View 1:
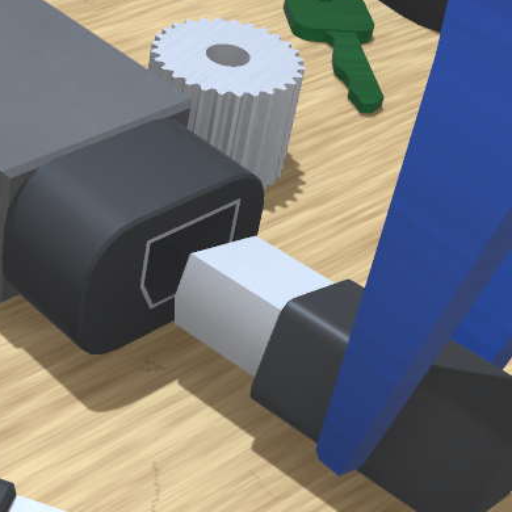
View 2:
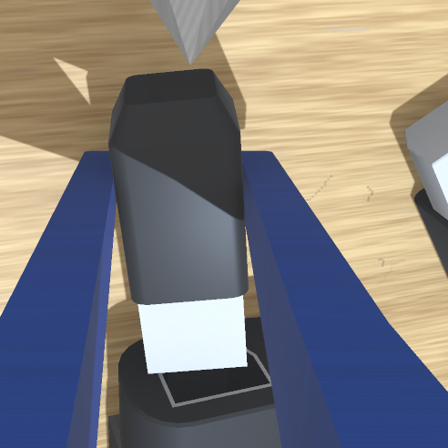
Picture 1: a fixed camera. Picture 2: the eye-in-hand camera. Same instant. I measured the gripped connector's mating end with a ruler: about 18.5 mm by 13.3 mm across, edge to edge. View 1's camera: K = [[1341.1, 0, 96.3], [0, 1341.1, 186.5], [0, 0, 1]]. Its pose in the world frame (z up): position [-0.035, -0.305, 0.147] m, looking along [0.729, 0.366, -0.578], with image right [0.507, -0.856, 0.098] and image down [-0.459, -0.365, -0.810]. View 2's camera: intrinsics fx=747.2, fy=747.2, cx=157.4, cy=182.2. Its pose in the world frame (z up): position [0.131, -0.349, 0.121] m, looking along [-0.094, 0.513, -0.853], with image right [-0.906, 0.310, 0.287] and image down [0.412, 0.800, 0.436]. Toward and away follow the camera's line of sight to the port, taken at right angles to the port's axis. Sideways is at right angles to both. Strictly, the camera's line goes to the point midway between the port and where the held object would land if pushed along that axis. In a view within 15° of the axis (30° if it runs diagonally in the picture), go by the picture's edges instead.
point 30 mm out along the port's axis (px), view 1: (329, 364)
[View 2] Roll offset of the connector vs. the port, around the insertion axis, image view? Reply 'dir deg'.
cw 17
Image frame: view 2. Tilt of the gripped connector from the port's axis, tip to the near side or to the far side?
far side
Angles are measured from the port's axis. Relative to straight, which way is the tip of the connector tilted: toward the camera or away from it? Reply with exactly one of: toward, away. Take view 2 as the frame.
away
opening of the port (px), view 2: (210, 369)
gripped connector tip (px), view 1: (210, 279)
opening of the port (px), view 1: (188, 256)
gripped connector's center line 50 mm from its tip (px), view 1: (483, 454)
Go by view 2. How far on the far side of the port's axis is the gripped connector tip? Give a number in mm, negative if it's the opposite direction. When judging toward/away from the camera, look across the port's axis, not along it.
2.2
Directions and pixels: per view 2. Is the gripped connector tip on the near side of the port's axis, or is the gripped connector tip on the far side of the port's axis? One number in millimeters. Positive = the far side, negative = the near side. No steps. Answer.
2.2
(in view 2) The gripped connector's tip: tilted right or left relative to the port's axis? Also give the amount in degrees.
right, 6 degrees
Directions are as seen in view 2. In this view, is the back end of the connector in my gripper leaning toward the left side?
Yes
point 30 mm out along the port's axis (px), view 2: (216, 236)
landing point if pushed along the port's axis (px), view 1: (194, 267)
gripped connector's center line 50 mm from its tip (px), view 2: (172, 110)
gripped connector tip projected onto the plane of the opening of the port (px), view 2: (195, 361)
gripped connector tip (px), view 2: (195, 346)
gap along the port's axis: 3.5 mm
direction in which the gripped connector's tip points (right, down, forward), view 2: [0.10, 0.87, 0.48]
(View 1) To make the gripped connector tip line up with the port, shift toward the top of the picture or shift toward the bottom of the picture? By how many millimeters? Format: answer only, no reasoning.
up, 0.8 mm
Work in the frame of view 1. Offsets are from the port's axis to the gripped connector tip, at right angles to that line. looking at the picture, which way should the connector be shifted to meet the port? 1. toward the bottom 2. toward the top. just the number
2
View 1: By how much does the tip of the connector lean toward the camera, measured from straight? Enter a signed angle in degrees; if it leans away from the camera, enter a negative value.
4°
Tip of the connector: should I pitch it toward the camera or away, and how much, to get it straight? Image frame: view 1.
Away, 4°
